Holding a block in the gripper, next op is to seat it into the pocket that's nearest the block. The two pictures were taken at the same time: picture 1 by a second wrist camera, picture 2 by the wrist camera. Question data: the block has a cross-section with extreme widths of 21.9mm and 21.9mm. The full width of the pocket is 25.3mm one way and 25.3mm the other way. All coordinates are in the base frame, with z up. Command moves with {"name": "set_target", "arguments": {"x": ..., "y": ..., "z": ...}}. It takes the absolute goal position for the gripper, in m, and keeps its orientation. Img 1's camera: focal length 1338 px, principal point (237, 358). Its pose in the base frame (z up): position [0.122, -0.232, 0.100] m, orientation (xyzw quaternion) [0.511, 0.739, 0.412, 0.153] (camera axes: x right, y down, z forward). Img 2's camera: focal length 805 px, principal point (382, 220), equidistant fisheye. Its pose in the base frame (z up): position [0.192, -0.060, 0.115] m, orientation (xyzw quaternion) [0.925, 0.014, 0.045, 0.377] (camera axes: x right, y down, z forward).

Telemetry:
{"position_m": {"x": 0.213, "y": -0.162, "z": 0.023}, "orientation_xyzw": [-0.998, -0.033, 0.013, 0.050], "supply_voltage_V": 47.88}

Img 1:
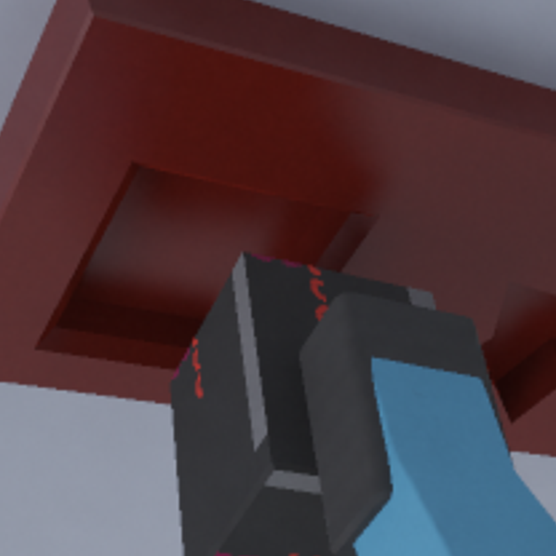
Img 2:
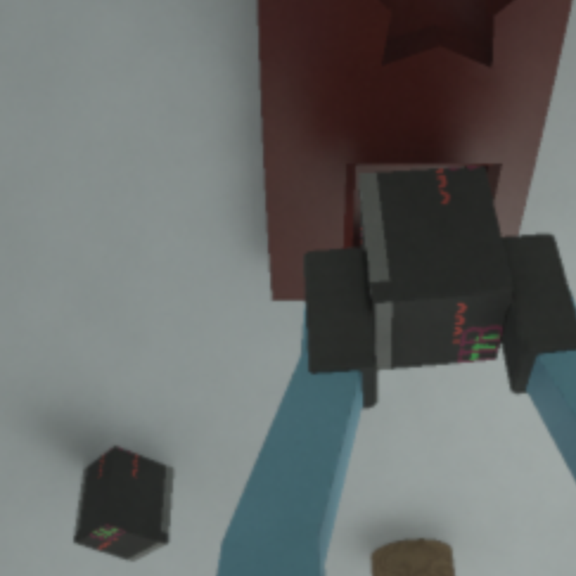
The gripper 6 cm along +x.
{"name": "set_target", "arguments": {"x": 0.273, "y": -0.162, "z": 0.023}}
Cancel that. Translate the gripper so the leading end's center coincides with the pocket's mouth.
{"name": "set_target", "arguments": {"x": 0.214, "y": -0.171, "z": 0.016}}
